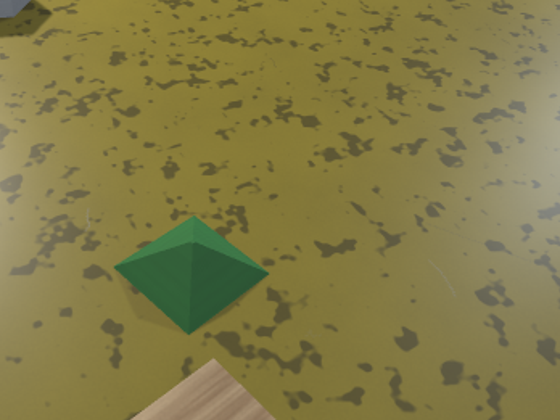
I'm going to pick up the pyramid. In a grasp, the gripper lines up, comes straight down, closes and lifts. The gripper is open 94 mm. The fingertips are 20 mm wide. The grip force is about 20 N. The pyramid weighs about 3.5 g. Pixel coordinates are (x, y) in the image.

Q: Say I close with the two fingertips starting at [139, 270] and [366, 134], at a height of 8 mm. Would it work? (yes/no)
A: no
